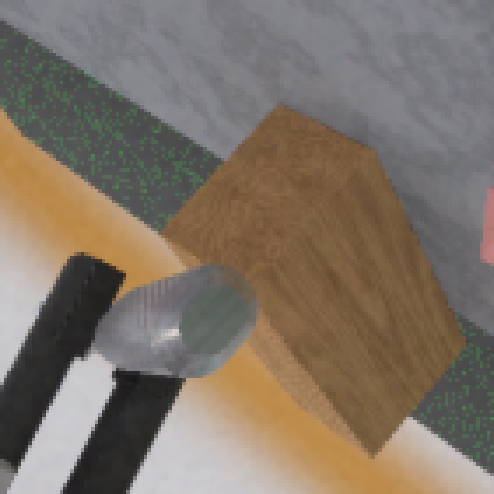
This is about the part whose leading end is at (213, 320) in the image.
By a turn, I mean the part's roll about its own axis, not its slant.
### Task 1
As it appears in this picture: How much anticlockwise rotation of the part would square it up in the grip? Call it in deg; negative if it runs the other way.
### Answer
13.9
